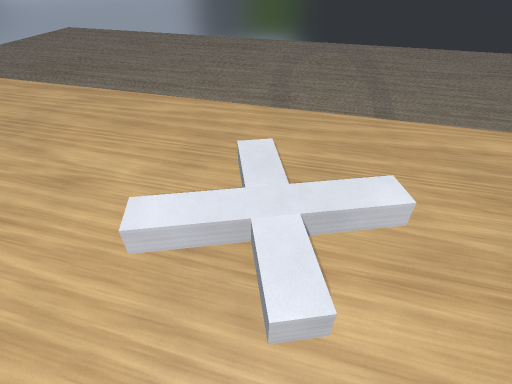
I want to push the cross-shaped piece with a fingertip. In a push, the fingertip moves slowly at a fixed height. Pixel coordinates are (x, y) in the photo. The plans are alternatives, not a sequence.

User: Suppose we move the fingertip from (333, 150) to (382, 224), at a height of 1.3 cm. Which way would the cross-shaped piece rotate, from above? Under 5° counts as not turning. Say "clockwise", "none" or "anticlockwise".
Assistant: clockwise

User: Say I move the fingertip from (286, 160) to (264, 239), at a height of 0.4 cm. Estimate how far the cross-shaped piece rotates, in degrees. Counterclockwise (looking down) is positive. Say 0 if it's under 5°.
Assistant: 0

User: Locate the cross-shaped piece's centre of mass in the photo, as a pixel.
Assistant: (270, 211)

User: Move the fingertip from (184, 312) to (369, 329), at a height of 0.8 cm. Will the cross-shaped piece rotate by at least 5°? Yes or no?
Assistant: Yes

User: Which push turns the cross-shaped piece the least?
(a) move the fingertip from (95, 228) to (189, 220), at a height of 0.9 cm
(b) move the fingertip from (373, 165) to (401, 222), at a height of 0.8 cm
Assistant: (a)

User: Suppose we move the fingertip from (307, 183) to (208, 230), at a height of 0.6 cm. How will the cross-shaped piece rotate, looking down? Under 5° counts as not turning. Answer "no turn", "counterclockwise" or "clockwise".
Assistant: counterclockwise

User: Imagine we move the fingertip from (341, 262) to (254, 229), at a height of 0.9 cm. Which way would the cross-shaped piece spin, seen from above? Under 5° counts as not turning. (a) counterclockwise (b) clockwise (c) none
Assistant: b

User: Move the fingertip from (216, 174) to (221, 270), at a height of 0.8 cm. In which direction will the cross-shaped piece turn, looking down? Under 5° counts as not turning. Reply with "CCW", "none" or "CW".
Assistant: CCW

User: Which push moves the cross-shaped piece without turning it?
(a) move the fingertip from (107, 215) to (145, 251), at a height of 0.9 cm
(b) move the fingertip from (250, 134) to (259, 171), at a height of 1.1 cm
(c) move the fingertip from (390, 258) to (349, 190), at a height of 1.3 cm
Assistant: (b)

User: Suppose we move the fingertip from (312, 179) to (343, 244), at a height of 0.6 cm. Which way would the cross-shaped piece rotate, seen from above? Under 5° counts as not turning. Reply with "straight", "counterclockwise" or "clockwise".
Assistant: clockwise
